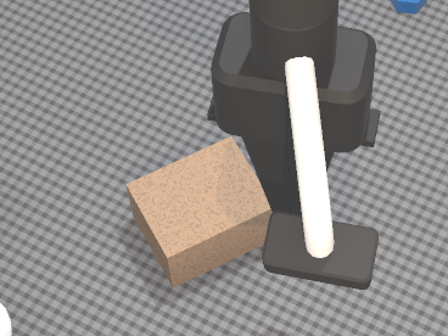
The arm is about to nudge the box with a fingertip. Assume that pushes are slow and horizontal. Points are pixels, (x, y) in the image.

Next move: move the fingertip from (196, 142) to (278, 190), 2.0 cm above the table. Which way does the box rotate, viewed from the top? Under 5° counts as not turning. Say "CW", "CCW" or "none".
CW
